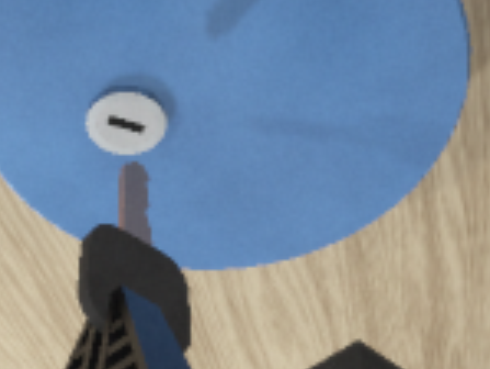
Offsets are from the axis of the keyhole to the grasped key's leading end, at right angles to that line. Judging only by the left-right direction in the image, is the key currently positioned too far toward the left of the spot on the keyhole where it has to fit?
No
